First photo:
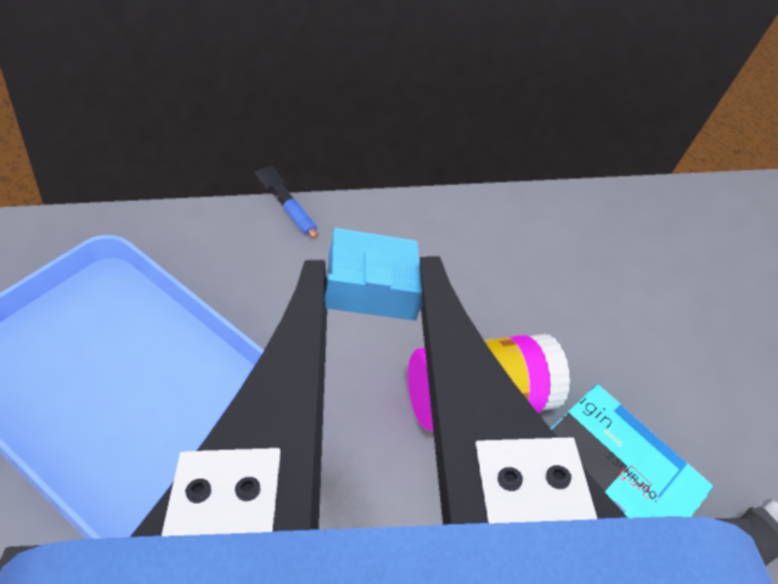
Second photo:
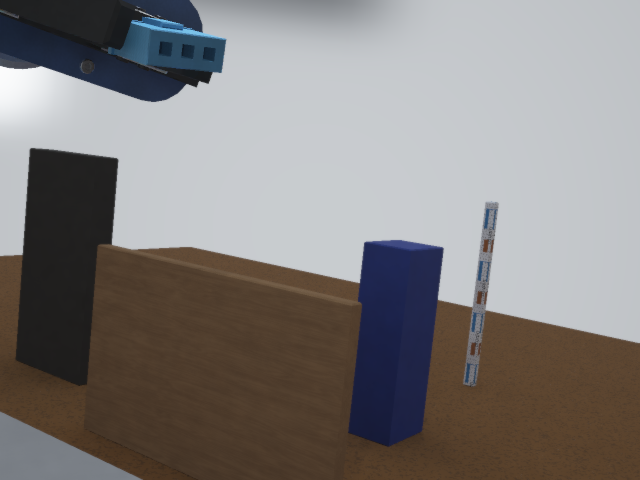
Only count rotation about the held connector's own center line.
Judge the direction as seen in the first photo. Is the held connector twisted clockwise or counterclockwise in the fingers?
clockwise
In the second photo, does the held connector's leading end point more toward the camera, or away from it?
toward
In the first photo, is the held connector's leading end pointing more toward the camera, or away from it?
away
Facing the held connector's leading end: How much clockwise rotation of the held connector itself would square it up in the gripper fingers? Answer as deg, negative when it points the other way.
13.2
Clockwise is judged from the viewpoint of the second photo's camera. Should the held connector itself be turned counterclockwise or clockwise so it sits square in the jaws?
clockwise
